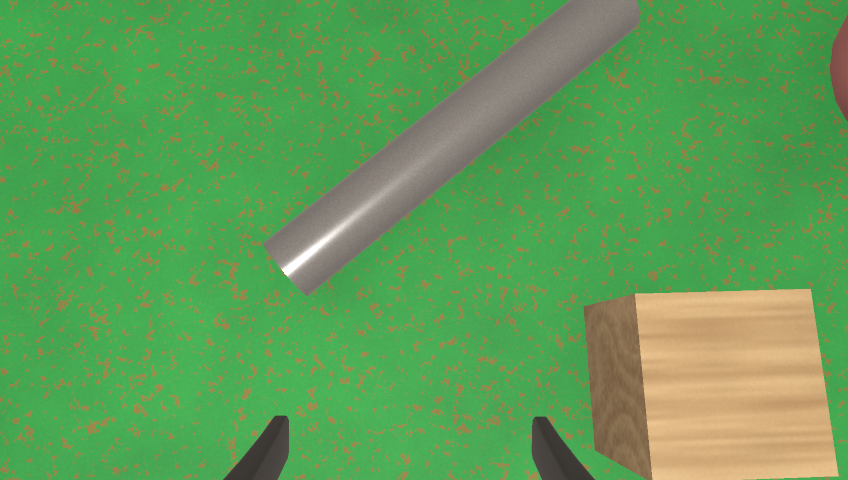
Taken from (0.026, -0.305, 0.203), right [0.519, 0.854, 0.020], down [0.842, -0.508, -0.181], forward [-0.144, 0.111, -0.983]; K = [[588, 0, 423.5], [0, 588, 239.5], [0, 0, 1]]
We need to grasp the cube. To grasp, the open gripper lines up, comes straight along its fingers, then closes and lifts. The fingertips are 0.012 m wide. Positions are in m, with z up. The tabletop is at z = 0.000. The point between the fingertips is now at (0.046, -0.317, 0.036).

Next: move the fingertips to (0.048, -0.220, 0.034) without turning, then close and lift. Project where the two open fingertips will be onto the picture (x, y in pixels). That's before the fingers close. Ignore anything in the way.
(586, 262) and (809, 264)

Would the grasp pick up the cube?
No
